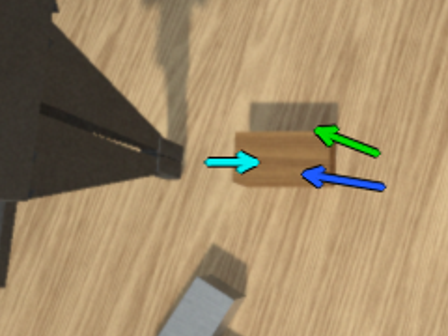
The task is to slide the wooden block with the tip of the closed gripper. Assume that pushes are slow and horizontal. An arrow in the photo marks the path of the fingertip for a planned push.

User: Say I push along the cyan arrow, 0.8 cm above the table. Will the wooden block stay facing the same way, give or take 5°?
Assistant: Yes
